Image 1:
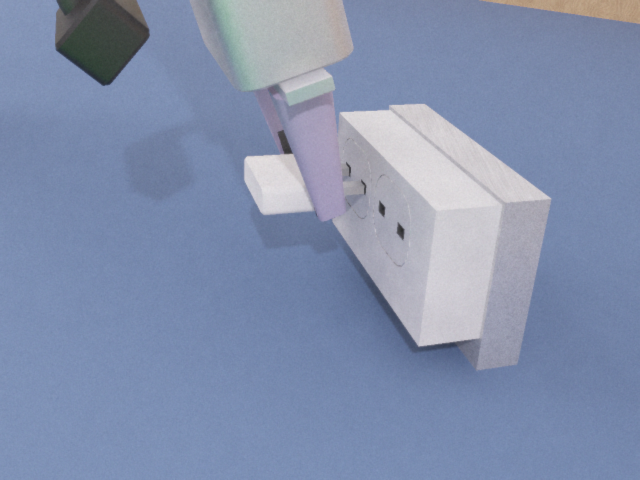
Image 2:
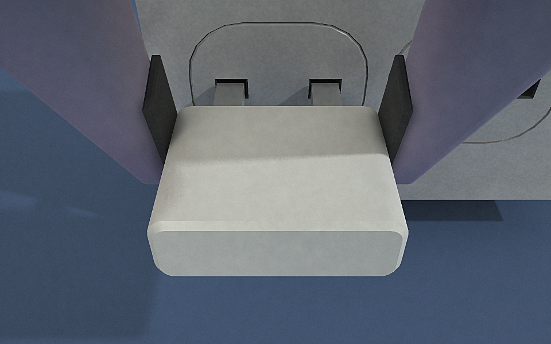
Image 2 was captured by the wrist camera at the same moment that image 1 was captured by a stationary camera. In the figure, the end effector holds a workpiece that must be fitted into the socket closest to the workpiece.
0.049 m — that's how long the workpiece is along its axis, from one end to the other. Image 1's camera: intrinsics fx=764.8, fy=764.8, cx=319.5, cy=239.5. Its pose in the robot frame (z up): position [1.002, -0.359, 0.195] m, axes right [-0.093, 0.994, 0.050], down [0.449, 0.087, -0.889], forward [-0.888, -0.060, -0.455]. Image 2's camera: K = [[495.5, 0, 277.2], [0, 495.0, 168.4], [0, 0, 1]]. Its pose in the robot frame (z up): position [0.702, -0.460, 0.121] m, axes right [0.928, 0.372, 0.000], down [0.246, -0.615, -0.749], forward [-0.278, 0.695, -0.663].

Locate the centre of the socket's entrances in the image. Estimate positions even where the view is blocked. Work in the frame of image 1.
(355, 178)
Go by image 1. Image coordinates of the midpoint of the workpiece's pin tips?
(355, 178)
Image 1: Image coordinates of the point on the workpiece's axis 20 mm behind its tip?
(314, 180)
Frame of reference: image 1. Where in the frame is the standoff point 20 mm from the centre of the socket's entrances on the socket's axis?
(315, 180)
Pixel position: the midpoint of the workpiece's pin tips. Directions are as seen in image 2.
(277, 89)
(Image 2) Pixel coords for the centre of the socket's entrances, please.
(278, 89)
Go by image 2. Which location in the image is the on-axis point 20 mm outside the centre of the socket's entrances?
(278, 141)
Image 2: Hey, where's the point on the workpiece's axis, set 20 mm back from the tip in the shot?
(277, 141)
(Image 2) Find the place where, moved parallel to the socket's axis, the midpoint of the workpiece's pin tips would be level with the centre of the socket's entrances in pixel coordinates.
(277, 89)
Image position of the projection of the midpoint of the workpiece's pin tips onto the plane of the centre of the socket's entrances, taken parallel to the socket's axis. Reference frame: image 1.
(355, 178)
